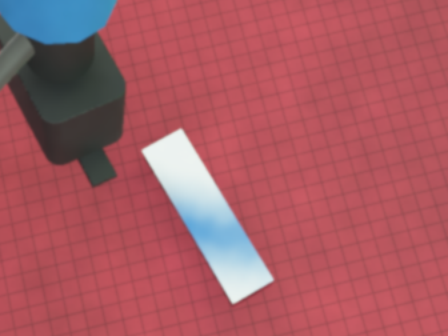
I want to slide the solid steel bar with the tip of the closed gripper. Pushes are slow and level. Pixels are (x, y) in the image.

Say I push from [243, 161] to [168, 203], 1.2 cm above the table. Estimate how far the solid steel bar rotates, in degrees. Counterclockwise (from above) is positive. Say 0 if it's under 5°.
30

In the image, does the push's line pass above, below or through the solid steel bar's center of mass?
Above it

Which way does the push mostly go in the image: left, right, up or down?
left
